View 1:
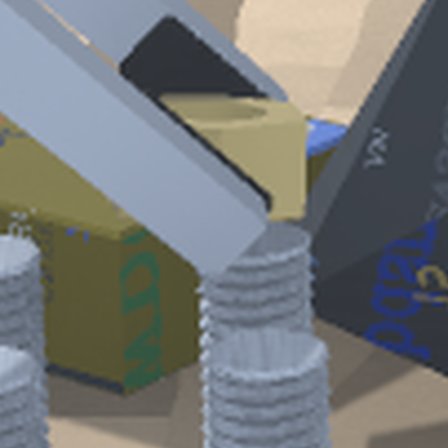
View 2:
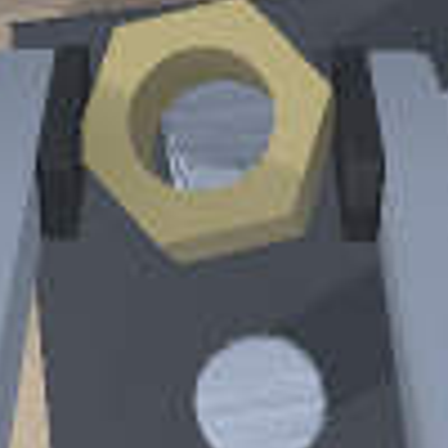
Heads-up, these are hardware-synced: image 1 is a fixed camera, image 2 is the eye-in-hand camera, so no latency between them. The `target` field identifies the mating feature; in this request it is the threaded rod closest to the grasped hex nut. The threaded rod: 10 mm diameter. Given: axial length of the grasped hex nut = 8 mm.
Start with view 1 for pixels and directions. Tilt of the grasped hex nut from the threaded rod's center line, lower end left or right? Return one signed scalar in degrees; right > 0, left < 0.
-4
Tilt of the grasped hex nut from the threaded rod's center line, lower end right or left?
Left
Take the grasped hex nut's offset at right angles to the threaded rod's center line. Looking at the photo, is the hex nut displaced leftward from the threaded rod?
Yes
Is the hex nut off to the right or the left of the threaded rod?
It's off to the left.
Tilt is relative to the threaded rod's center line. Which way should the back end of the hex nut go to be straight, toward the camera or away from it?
Toward the camera, by 9°.
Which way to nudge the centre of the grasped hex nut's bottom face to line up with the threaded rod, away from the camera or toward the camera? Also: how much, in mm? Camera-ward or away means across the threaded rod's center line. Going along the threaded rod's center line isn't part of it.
Toward, 0.6 mm
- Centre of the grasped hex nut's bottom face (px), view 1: (204, 208)
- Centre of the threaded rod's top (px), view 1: (253, 238)
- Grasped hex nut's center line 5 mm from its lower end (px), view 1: (206, 151)
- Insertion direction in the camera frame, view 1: [0.01, 0.97, 0.23]
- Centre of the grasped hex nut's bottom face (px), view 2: (221, 146)
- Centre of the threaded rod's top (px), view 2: (223, 99)
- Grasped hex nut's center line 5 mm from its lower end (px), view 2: (209, 130)
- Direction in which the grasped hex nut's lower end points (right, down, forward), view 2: [0.14, 0.24, 0.96]
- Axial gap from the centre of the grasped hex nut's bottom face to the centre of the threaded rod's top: 2.7 mm
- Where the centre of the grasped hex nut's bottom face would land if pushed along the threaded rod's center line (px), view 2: (220, 153)
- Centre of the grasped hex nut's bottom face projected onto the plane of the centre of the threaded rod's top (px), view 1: (205, 238)
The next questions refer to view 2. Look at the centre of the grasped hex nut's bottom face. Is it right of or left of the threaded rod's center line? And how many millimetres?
Left, 0.1 mm
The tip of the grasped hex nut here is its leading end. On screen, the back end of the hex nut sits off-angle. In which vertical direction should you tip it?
Down
